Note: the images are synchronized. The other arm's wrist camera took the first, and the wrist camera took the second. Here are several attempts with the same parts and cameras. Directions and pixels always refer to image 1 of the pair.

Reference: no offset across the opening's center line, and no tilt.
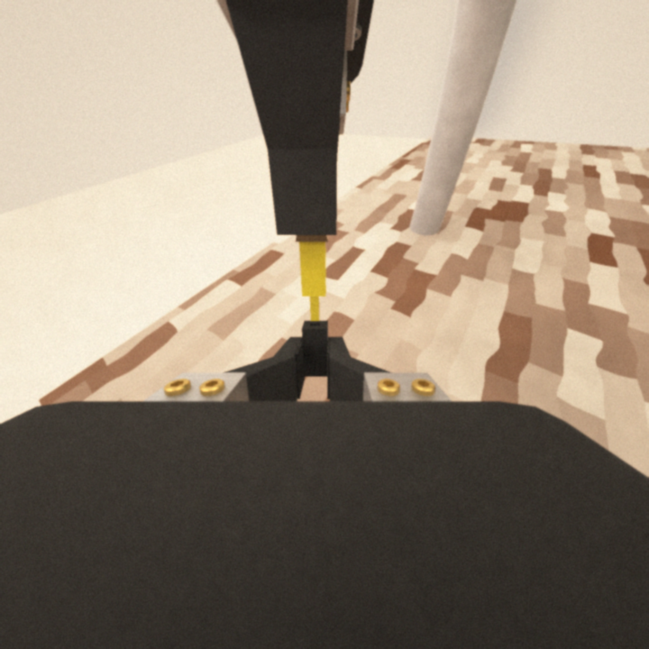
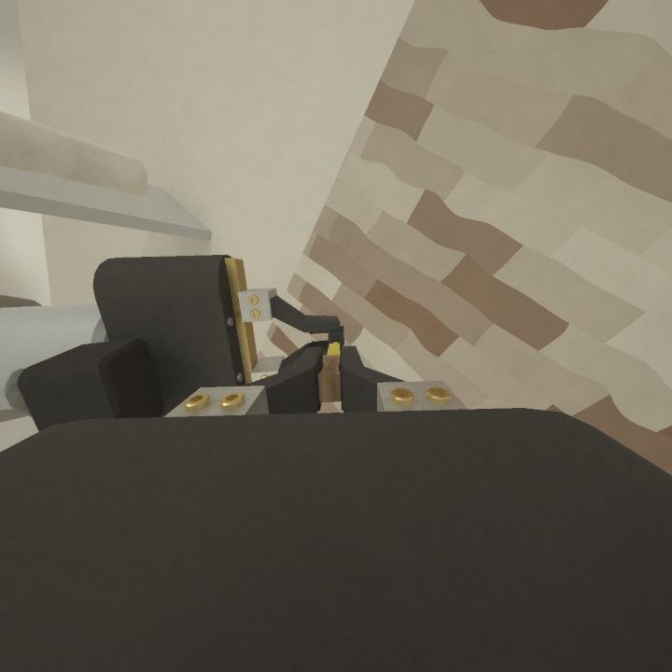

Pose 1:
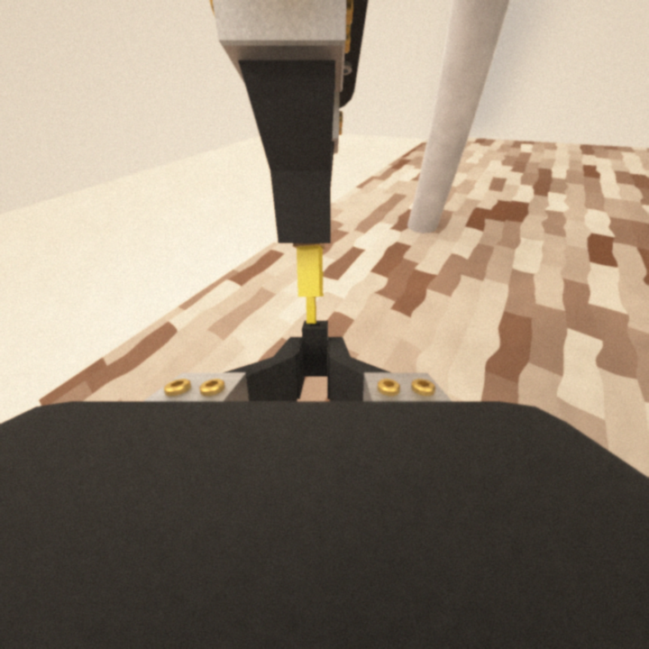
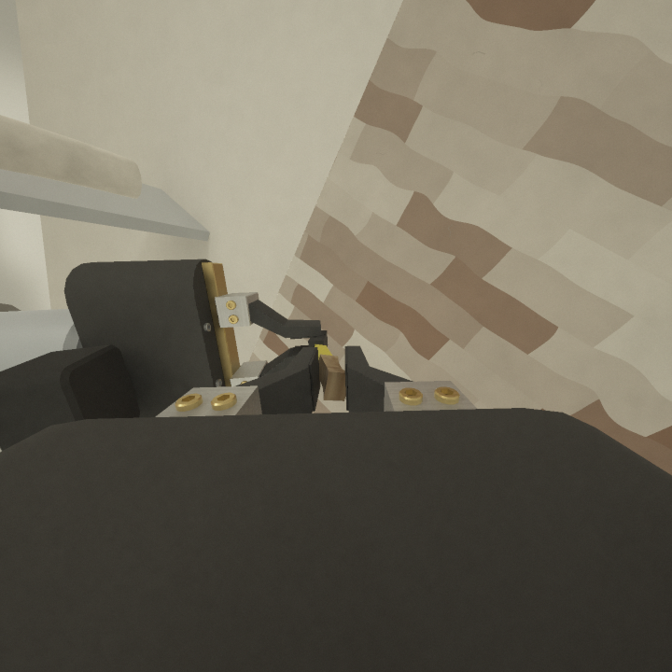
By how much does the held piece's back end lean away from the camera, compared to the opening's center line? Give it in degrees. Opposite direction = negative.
16

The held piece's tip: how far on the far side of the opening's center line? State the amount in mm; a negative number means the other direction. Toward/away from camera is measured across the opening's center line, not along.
0.3

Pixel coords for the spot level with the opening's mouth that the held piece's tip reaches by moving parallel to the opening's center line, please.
[311, 324]

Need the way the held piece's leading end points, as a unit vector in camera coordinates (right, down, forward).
[0.02, 0.99, 0.11]

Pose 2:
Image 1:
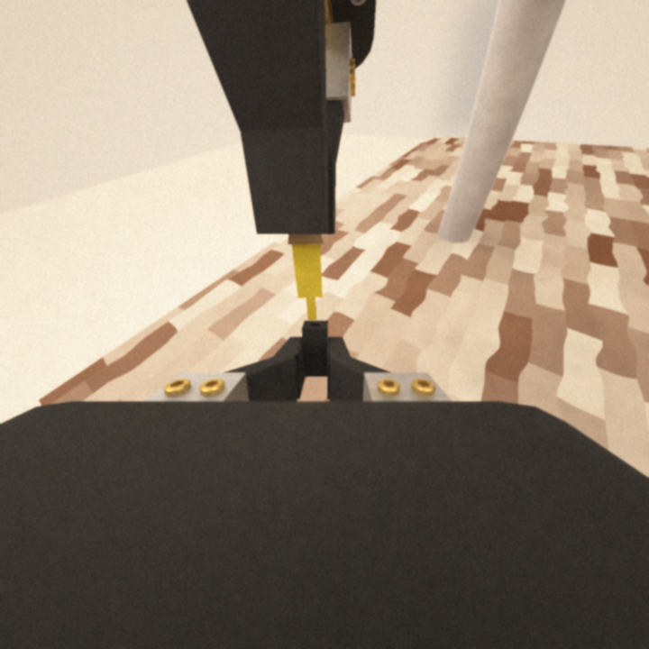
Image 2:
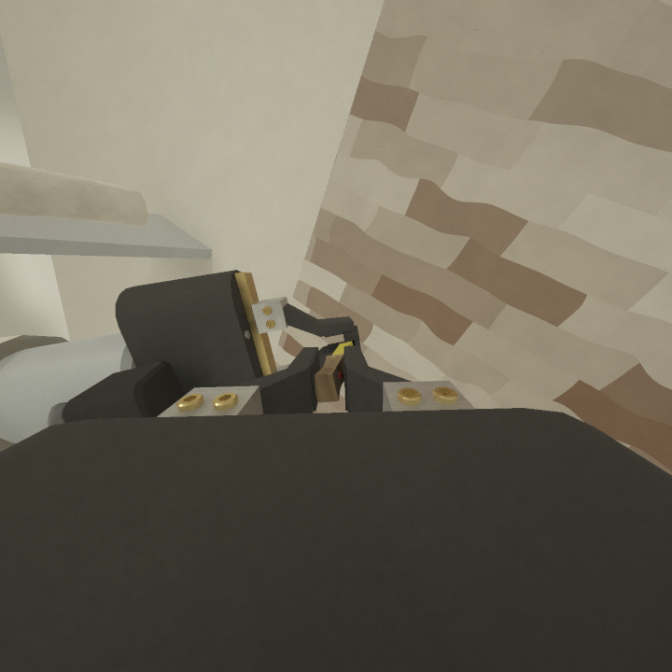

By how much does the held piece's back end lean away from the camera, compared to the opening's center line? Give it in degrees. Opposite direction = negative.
-12

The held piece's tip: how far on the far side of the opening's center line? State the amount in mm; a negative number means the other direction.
-0.9

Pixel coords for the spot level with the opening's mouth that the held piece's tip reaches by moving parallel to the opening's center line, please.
[312, 325]

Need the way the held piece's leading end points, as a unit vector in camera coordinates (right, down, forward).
[0.01, 0.83, 0.56]

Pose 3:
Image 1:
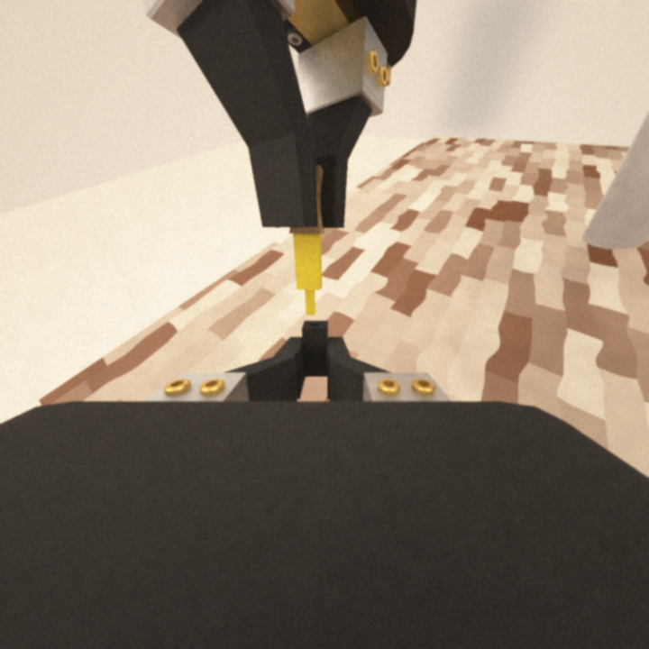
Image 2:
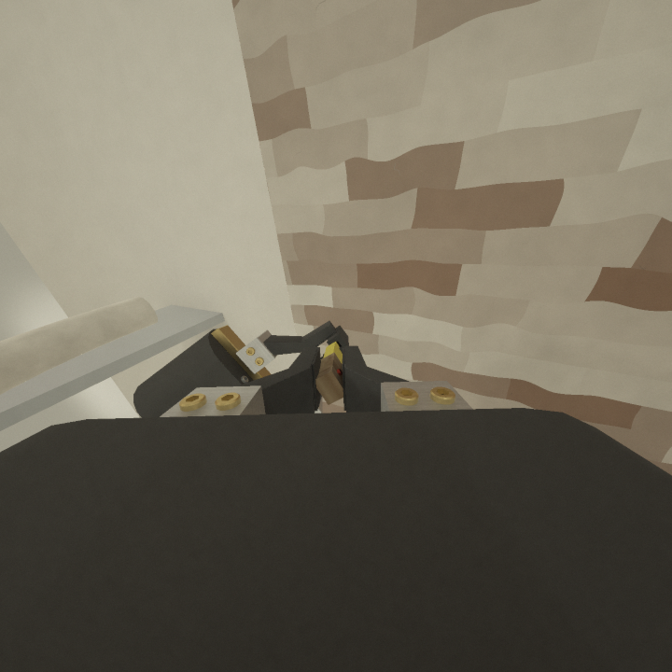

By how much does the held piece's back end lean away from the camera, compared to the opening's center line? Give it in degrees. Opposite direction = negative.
0

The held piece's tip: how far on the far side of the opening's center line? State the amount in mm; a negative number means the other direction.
0.3

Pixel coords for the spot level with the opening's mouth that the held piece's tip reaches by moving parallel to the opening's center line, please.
[311, 324]

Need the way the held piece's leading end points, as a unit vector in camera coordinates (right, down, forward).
[0.00, 0.93, 0.38]

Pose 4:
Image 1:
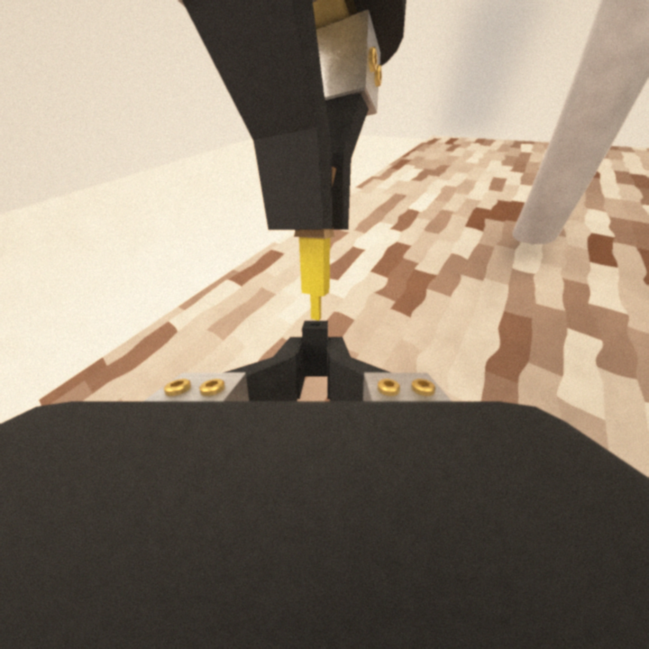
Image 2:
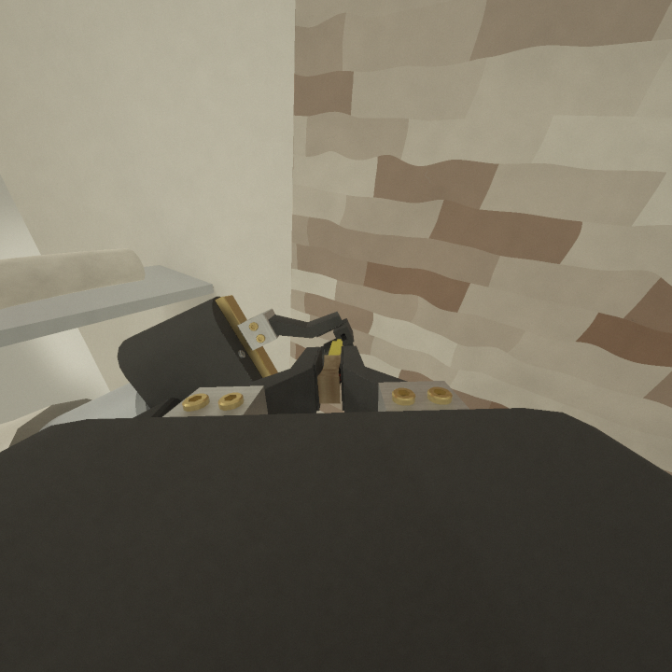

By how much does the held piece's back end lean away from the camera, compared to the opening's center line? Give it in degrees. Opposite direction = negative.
-4

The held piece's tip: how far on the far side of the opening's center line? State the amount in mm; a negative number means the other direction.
-3.1

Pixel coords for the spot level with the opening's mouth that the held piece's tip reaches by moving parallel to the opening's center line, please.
[316, 327]

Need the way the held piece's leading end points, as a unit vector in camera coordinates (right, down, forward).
[-0.02, 0.90, 0.44]
